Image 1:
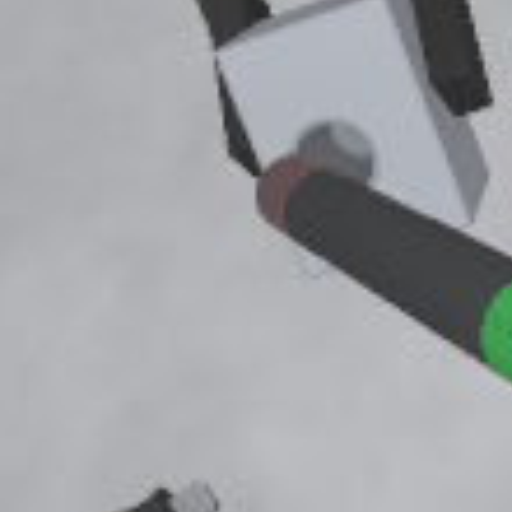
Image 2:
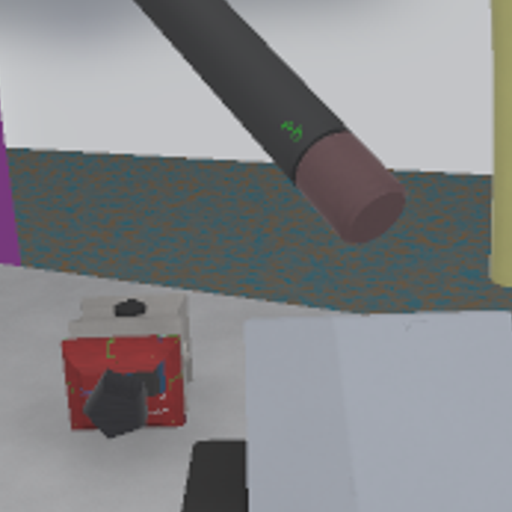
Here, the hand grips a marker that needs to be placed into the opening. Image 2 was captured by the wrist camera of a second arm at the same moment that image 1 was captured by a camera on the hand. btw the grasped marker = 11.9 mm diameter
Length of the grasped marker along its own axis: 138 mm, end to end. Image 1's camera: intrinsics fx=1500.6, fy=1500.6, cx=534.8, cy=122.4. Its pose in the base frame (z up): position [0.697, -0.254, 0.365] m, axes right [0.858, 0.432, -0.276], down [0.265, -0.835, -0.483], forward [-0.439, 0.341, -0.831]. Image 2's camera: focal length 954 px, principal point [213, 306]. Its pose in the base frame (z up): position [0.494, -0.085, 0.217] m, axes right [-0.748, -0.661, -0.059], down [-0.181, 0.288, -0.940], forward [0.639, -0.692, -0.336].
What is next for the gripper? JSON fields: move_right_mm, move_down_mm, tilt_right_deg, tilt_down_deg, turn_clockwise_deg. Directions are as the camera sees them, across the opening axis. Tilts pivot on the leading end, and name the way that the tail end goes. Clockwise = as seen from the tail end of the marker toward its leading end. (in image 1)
{"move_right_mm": 1.5, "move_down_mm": 2.1, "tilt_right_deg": -32, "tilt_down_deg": 3, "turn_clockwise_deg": 0}
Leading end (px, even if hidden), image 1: [290, 191]
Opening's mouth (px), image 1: [332, 164]
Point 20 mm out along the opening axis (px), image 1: [307, 196]
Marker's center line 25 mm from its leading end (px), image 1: [352, 226]
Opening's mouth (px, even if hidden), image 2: [384, 382]
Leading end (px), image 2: [377, 218]
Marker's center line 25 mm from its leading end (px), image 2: [284, 116]
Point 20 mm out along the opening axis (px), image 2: [373, 253]
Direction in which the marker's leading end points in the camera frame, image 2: [0.51, 0.70, -0.51]
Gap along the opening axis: 24.6 mm
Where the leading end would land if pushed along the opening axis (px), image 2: [391, 376]
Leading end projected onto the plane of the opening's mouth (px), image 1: [323, 152]
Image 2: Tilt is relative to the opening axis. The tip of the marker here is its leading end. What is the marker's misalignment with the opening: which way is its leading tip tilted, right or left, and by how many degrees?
Right, 31.8 degrees
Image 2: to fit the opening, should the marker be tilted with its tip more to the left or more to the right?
left
